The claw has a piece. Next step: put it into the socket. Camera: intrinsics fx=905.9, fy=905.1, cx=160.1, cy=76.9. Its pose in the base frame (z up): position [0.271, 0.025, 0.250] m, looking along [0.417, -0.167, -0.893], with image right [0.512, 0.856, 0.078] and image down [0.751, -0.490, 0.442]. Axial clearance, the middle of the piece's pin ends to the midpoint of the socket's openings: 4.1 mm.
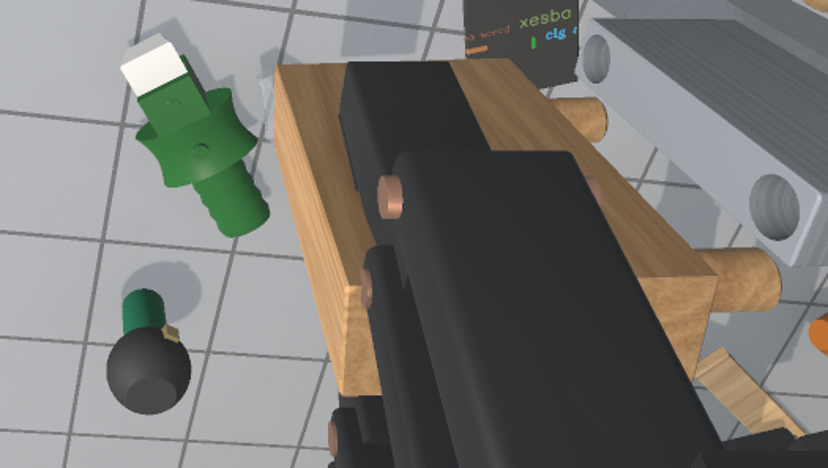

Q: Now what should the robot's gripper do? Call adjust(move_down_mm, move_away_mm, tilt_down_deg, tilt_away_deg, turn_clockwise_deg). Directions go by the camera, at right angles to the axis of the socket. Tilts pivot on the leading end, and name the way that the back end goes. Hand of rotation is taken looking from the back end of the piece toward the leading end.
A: adjust(-10.1, 4.2, -1, -6, 3)

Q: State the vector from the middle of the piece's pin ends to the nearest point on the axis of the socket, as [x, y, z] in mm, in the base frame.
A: [-5.4, 3.5, -8.9]

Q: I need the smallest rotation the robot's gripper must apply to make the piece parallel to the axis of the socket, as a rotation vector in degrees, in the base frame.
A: [-3, 2, -4]

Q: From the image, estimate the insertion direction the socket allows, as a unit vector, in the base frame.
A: [0.55, 0.84, 0.00]

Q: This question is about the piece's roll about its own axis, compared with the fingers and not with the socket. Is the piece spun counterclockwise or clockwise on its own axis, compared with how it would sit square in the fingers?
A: counterclockwise

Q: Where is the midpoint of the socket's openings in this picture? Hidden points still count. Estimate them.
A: (671, 122)

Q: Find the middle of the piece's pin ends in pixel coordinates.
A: (668, 186)

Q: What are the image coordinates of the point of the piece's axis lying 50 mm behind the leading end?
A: (344, 195)

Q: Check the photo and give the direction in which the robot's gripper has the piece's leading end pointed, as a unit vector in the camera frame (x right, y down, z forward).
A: [1.00, -0.03, -0.01]

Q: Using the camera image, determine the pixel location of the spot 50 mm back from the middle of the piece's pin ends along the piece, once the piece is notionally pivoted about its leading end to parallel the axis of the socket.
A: (352, 189)

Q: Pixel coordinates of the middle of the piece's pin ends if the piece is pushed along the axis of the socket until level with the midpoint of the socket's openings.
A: (693, 186)
